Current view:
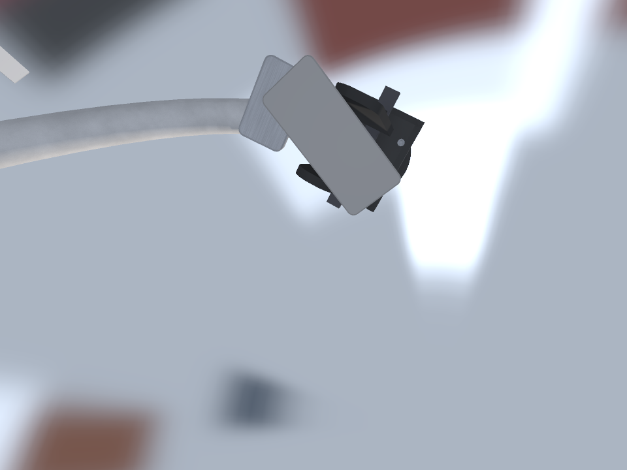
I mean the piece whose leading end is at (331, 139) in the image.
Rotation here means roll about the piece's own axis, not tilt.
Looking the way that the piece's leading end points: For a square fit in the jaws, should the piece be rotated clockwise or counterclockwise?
Clockwise

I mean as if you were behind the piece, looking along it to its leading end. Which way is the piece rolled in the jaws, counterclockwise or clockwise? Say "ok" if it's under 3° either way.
Counterclockwise

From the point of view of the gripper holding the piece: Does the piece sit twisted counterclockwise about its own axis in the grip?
Yes

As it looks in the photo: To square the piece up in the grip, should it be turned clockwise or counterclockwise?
Counterclockwise
